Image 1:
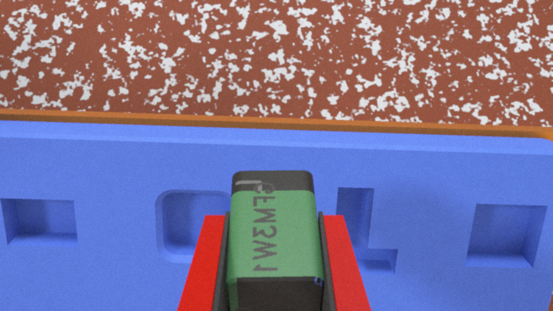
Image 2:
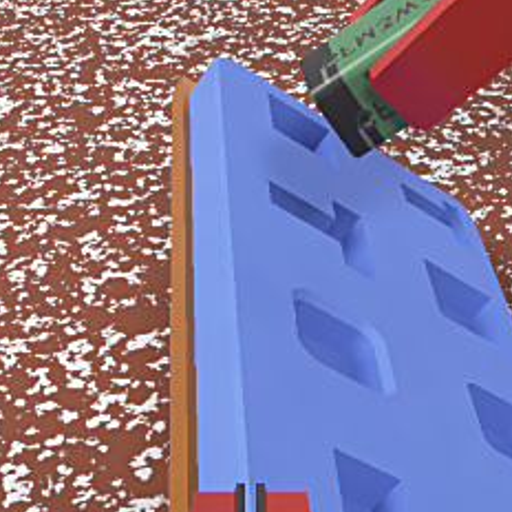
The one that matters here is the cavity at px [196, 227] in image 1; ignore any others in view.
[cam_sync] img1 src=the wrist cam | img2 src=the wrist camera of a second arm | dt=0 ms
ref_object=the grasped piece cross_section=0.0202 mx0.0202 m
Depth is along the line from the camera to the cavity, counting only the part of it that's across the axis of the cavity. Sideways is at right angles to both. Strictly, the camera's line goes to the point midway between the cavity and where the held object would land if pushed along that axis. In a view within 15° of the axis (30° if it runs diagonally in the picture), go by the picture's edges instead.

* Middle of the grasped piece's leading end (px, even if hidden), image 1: (272, 197)
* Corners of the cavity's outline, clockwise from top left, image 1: (160, 194), (232, 196), (231, 259), (162, 257)
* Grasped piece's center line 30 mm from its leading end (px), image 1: (274, 296)
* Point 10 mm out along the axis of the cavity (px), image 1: (192, 242)
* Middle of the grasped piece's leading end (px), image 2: (327, 109)
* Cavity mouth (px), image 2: (343, 340)
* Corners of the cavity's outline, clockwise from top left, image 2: (297, 288), (376, 331), (391, 395), (306, 350)
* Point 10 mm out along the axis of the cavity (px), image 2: (370, 310)
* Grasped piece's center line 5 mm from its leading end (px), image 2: (346, 97)
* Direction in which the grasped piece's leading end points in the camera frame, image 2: [-0.82, 0.49, 0.30]
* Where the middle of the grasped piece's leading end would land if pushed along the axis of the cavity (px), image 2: (237, 227)
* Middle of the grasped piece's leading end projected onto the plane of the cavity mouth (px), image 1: (272, 152)
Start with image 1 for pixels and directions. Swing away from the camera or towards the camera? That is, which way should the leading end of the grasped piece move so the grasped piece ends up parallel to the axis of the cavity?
Away
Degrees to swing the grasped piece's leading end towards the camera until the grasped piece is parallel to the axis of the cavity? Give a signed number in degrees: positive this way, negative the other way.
-21
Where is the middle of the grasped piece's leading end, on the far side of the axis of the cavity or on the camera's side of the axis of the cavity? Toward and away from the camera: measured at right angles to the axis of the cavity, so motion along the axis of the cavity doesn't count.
Camera's side
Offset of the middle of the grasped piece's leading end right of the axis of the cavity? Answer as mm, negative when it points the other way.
20
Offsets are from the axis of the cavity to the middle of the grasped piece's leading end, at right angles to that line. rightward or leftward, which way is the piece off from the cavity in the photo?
rightward
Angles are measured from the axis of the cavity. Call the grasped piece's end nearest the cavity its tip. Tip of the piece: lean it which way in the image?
Right
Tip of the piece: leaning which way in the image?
Left
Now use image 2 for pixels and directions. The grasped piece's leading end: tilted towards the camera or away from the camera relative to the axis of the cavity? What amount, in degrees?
Towards, 11 deg
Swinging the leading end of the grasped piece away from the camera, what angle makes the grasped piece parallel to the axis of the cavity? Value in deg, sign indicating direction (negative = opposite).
11
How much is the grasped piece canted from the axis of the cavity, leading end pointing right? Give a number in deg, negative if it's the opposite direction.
-18
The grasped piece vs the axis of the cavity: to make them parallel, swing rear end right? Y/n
No
